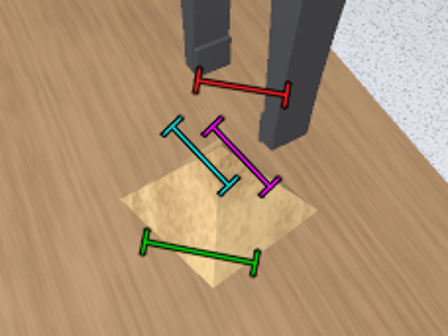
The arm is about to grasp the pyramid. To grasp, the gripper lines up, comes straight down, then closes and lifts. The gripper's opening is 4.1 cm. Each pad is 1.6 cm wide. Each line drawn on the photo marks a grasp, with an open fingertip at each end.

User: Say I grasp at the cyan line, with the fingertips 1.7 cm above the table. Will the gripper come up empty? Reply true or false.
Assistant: true
